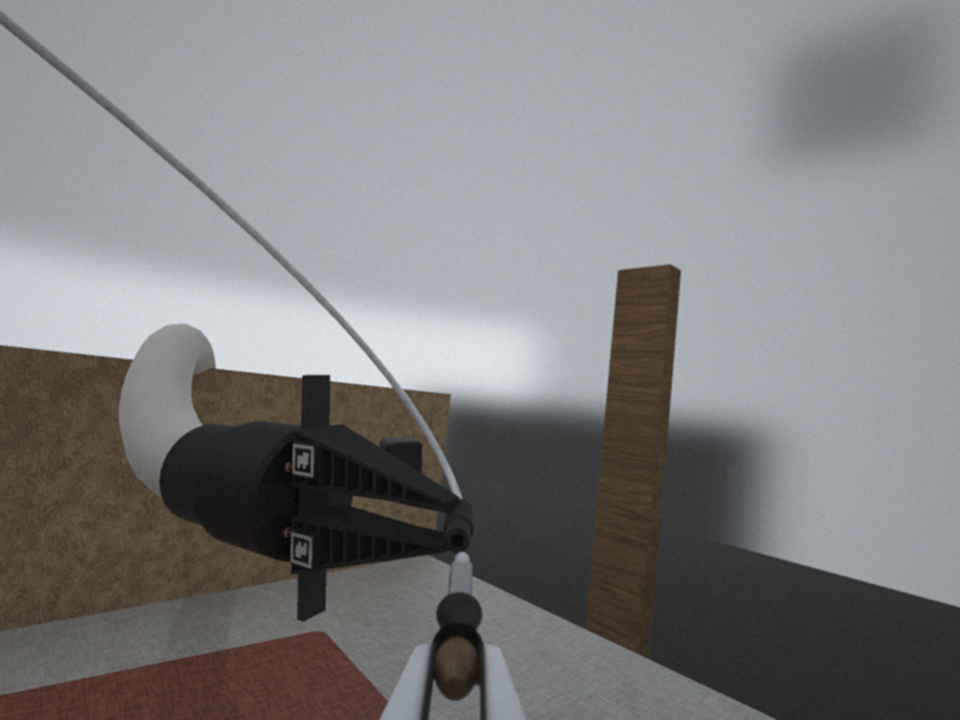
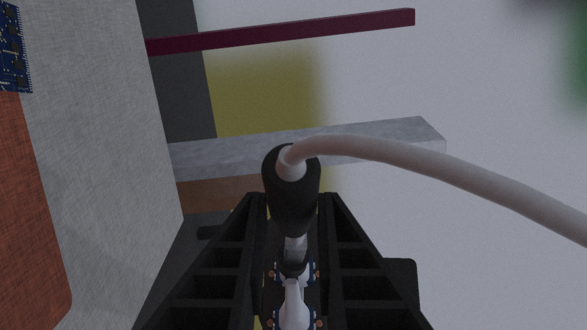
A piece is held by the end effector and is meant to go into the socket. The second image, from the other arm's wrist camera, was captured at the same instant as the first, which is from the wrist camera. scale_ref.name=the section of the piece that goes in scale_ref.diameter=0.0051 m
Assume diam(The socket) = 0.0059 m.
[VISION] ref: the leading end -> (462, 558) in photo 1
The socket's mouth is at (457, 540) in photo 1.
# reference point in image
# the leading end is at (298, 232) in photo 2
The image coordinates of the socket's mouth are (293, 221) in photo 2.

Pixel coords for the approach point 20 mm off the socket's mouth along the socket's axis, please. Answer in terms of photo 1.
(455, 559)
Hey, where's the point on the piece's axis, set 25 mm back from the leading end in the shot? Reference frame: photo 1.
(460, 592)
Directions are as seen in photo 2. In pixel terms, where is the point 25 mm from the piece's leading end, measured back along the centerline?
(294, 248)
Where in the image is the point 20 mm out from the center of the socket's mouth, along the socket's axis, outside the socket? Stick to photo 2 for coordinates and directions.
(294, 238)
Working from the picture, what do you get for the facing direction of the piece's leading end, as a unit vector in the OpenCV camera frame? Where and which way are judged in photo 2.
[0.04, -0.40, -0.92]
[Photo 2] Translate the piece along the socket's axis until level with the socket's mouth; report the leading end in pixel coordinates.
(297, 213)
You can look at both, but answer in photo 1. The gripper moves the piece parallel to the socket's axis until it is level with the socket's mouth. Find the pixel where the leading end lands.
(463, 537)
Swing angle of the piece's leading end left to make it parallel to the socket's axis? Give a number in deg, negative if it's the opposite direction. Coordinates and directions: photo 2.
3.2
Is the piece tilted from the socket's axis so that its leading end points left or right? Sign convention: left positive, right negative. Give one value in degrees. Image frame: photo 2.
-3.2
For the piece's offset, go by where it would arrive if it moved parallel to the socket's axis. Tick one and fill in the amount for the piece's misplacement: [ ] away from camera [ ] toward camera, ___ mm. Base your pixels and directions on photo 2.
Away from camera, 2.5 mm
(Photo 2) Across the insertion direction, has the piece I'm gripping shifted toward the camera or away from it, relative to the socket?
It has shifted away from the camera.
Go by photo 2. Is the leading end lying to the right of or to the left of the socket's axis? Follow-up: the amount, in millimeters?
1.4 mm right
